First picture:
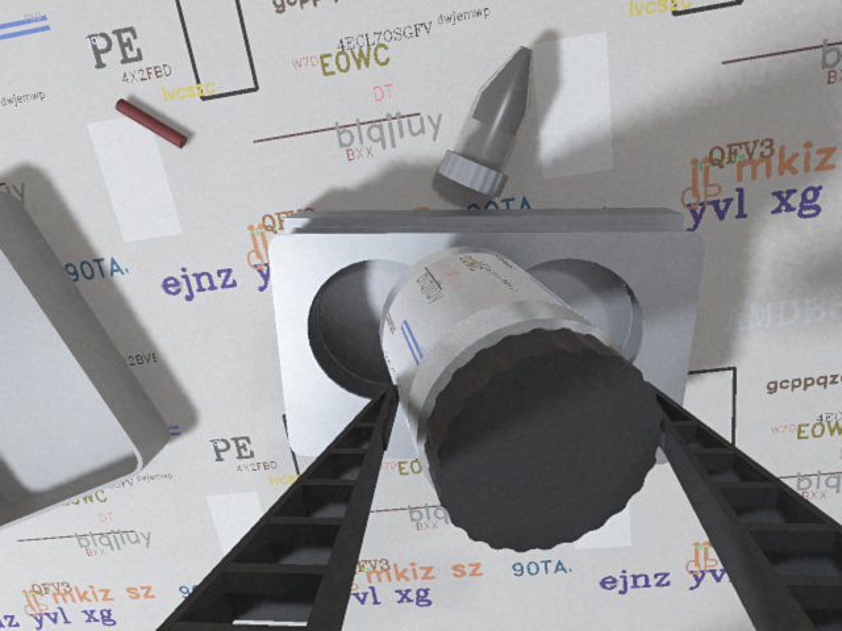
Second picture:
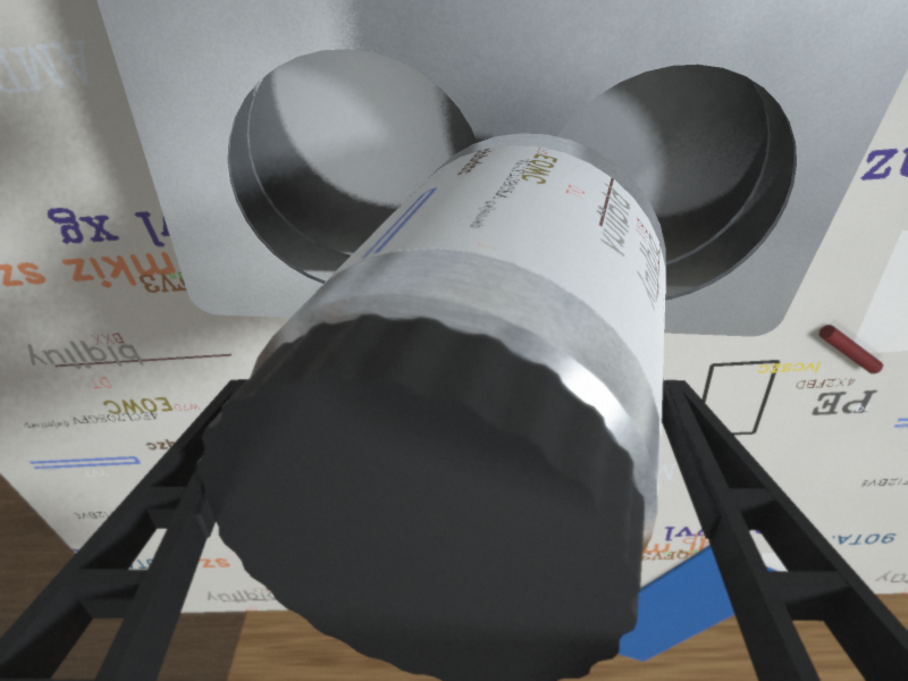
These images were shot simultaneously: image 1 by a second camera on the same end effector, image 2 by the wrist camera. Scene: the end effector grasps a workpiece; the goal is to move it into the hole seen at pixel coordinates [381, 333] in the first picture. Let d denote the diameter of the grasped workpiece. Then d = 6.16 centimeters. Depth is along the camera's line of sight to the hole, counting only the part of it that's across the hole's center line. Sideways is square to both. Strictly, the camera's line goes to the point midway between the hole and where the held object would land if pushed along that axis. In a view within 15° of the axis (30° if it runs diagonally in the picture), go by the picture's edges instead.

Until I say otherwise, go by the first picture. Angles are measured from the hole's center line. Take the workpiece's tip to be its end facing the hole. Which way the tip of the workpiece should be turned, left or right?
It should be turned to the right.
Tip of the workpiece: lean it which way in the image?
Right
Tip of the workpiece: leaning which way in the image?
Left
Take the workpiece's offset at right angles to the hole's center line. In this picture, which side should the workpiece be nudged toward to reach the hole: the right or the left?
It should be nudged toward the left.
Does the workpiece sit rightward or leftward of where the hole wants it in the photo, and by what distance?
Rightward, 29 mm
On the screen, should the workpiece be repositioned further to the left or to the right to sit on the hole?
It should be repositioned further to the left.
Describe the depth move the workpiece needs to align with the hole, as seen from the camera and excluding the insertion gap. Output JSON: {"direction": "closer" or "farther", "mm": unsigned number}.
{"direction": "farther", "mm": 17}
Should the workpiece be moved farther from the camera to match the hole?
Yes
